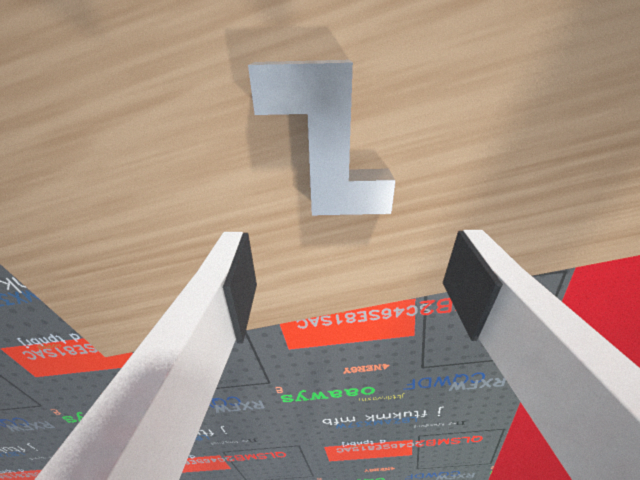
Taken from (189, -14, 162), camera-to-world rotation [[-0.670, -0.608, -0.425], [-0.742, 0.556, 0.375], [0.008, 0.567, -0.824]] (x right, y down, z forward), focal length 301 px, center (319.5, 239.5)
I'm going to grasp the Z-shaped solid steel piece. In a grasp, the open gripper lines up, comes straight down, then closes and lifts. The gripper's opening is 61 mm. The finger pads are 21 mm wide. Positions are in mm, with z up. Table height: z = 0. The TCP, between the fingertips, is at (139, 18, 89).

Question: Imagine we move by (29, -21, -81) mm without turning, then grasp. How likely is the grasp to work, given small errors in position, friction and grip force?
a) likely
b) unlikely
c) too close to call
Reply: b
